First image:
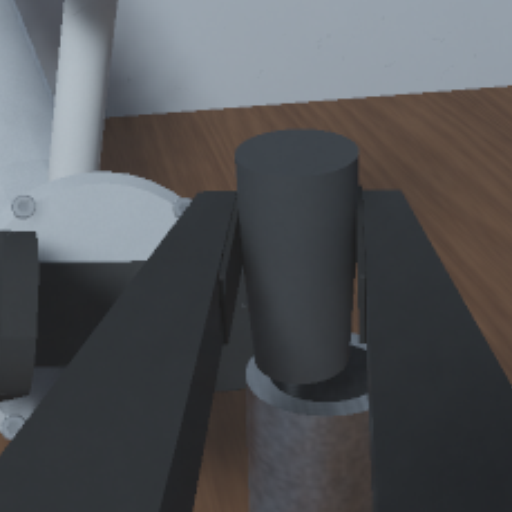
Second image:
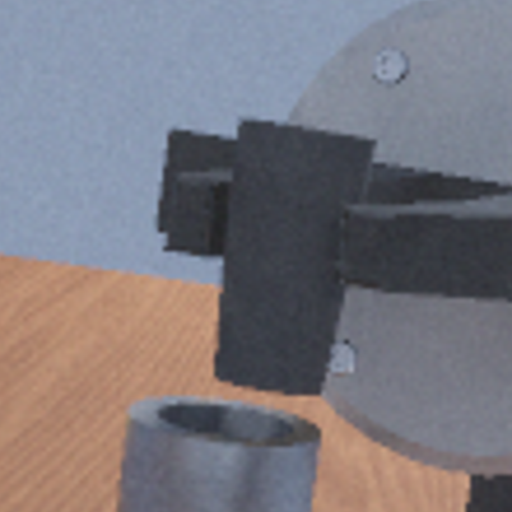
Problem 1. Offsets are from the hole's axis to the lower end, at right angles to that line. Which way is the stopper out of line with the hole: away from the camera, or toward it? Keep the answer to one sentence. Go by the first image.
It is out of line toward the camera.
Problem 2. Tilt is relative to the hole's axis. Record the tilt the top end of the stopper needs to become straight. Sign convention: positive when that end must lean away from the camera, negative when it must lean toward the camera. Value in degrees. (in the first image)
3.7°
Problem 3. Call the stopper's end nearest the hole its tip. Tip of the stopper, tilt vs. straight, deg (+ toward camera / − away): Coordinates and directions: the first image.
-3.7°
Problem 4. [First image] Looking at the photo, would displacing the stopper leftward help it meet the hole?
No
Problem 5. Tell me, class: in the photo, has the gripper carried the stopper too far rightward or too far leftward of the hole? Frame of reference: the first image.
It has carried it too far leftward.
